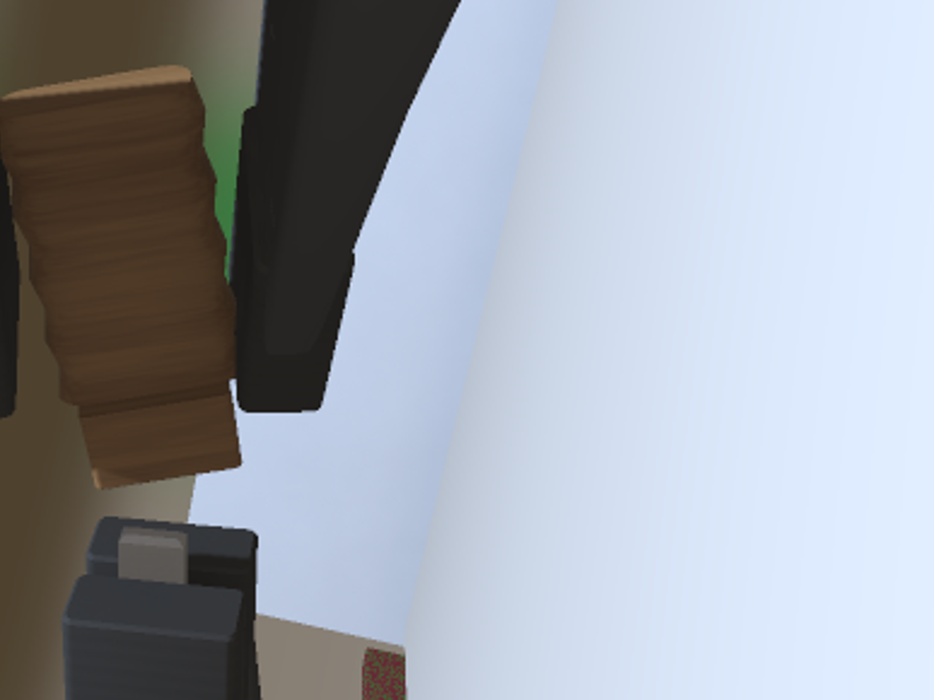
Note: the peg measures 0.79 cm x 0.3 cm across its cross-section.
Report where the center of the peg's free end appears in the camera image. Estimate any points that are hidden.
[152, 532]

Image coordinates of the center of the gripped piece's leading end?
[167, 448]

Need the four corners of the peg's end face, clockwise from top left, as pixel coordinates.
[127, 526], [180, 531], [178, 539], [125, 534]

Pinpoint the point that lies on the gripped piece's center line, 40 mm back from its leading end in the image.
[103, 143]

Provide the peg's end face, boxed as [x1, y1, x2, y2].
[125, 526, 180, 539]

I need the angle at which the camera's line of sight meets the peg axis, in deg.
55°

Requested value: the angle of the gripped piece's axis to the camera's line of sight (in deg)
53°

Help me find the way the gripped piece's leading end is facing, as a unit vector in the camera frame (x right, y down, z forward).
[0.15, 0.83, 0.54]

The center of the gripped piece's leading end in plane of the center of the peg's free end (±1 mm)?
No

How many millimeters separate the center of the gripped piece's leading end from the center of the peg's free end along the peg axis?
10.3 mm

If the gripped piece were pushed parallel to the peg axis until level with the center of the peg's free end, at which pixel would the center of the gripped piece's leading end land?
[167, 520]

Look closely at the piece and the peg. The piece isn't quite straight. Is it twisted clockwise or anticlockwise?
anticlockwise

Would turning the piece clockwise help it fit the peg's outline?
Yes.

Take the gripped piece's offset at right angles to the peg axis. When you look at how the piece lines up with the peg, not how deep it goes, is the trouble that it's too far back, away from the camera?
Yes

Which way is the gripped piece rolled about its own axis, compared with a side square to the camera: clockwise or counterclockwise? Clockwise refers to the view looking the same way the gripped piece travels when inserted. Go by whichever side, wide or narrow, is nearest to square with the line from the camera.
Clockwise

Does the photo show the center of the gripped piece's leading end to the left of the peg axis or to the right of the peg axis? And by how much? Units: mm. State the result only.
Right, 1.7 mm

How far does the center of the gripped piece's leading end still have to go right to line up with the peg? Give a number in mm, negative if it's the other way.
-1.7

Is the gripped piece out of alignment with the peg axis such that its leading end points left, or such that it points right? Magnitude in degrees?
Right, 9°

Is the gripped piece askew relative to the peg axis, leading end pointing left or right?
Right

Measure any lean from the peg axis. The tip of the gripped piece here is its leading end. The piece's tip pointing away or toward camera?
away

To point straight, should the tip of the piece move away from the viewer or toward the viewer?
toward
